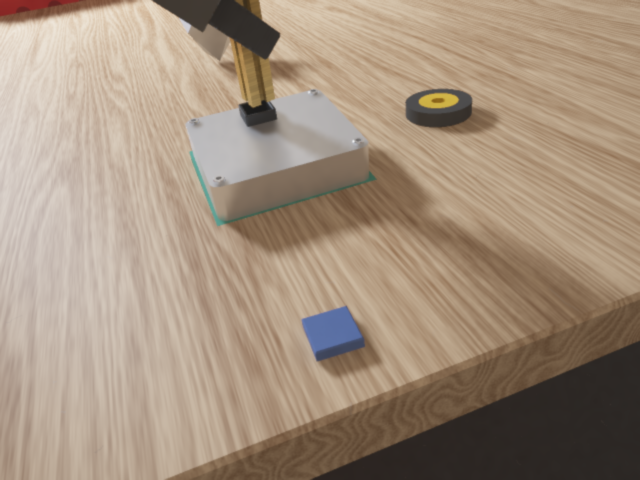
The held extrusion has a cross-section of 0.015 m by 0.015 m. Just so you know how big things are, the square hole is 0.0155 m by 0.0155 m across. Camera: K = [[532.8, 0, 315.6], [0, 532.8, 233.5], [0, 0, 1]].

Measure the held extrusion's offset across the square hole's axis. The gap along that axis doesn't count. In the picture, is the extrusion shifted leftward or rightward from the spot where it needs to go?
It's shifted rightward.
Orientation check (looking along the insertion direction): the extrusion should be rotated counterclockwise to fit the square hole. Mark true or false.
False
